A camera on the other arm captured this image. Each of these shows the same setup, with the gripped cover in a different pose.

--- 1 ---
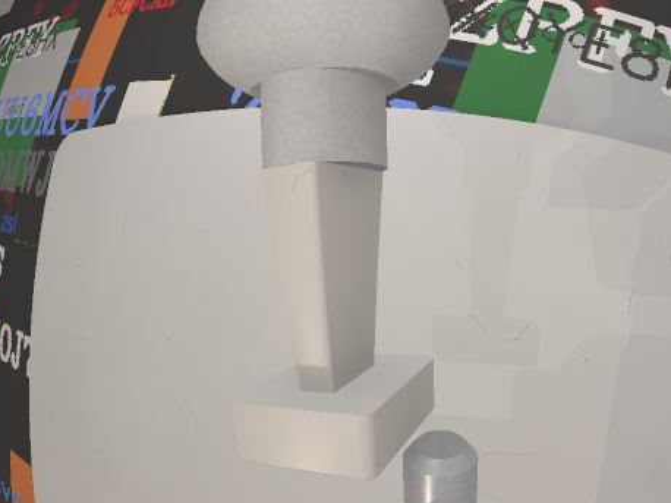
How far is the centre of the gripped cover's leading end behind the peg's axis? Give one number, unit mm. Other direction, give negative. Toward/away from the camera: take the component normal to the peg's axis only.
+3

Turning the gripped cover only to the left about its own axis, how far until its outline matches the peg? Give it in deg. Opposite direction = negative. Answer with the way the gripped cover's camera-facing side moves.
-16

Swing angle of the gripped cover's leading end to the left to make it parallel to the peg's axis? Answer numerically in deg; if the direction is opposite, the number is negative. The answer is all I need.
+1

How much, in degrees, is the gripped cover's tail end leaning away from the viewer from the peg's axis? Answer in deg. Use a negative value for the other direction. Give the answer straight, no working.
-6

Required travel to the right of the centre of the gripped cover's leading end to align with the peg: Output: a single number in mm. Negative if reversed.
+16
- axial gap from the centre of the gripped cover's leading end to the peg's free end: 2 mm

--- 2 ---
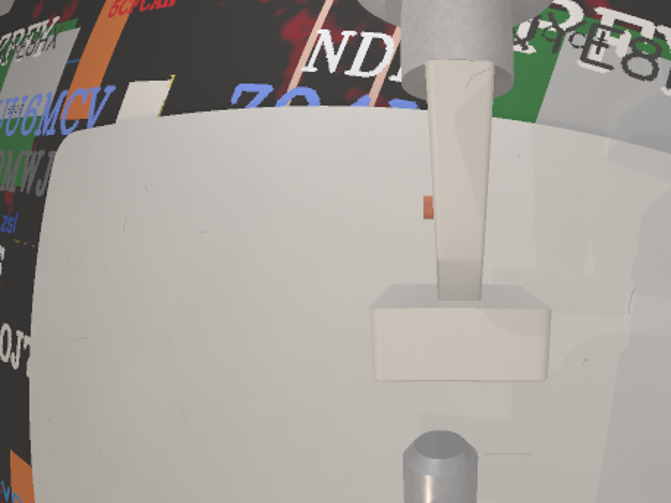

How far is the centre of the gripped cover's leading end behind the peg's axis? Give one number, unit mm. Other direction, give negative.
0

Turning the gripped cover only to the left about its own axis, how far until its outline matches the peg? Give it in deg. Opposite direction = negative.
0

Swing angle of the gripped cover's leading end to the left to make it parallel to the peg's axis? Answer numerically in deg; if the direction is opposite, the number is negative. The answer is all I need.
0

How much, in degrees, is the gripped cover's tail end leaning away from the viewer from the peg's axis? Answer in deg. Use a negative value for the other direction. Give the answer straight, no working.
-5

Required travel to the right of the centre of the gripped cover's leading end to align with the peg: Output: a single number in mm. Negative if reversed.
-3
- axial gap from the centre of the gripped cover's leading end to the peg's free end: 15 mm

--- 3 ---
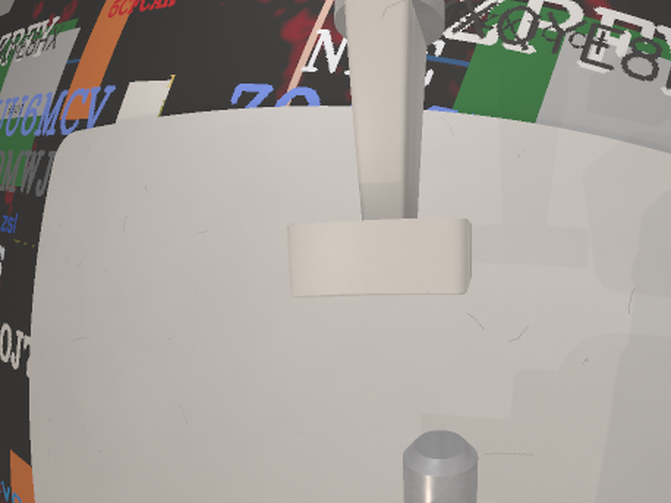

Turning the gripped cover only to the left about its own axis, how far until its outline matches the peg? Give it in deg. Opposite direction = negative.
-5

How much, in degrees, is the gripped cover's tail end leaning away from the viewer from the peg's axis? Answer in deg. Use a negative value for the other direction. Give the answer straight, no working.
-4

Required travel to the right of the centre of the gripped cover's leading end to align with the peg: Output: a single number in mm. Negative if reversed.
+7
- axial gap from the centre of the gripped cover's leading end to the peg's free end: 26 mm
